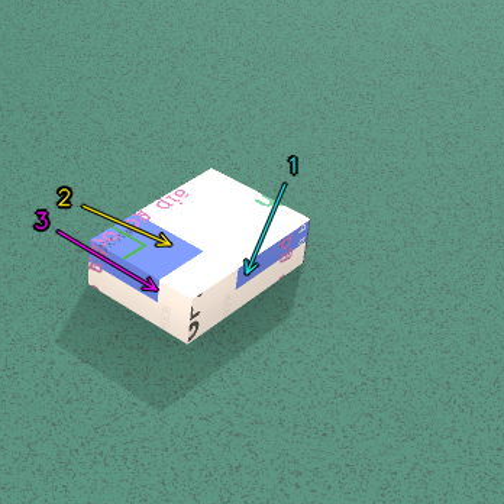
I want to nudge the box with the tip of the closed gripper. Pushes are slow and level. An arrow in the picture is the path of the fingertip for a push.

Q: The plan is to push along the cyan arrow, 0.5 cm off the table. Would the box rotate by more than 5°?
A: Yes.
